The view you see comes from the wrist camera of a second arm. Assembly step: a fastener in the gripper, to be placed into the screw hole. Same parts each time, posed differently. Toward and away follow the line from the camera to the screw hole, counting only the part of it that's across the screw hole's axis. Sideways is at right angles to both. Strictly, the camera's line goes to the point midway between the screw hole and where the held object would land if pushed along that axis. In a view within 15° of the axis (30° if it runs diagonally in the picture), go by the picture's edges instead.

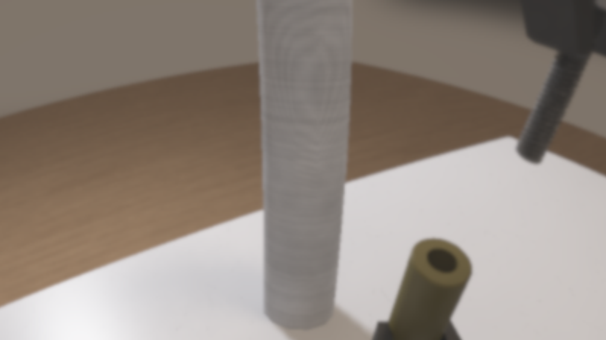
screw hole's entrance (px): (442, 260)

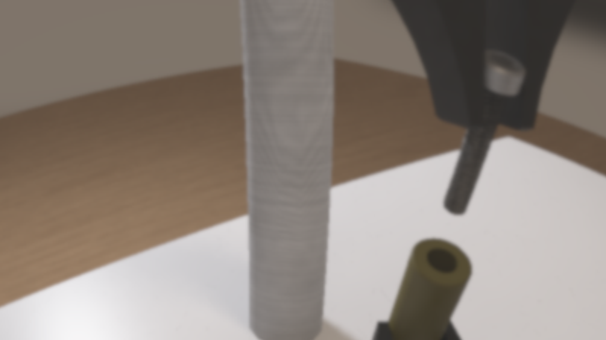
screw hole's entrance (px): (442, 260)

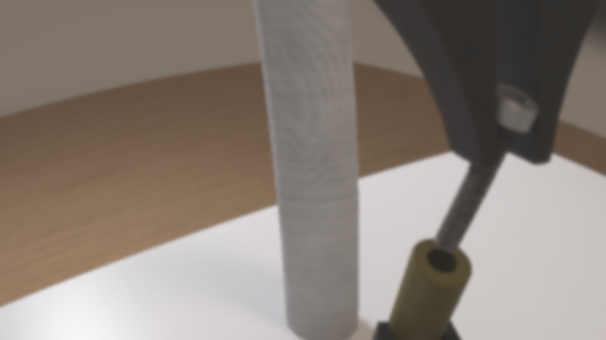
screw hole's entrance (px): (442, 260)

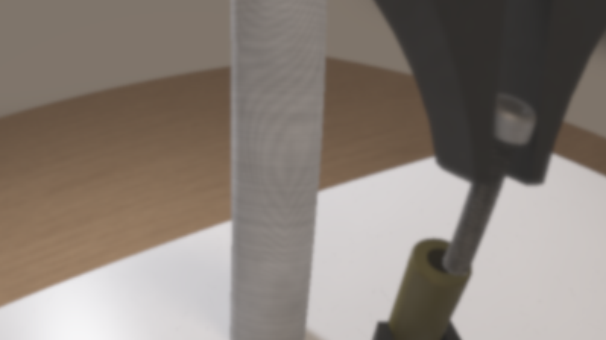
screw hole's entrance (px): (442, 260)

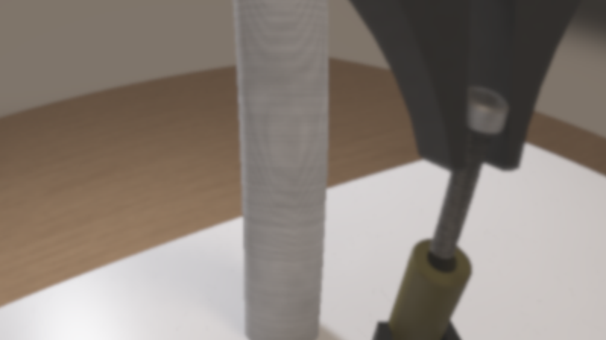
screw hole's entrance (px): (442, 260)
